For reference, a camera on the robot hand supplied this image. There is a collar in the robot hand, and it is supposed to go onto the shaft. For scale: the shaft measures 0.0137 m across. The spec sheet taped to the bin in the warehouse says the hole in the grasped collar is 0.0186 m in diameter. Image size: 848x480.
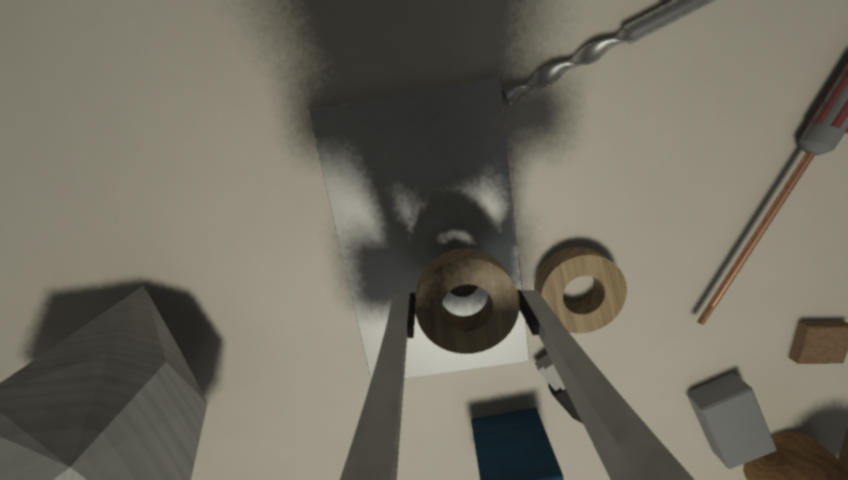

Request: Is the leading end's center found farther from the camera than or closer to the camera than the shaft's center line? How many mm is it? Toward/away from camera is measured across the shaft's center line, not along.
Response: 1.9 mm farther
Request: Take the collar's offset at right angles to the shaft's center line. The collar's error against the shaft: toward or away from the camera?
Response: Away
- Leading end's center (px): (464, 294)
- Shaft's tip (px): (462, 281)
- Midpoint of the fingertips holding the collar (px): (465, 295)
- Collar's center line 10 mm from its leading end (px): (466, 305)
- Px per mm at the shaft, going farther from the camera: 2.3
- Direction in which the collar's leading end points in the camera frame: [0.00, -0.28, 0.96]
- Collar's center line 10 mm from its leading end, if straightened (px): (466, 305)
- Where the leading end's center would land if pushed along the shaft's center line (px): (462, 286)
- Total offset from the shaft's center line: 2.0 mm
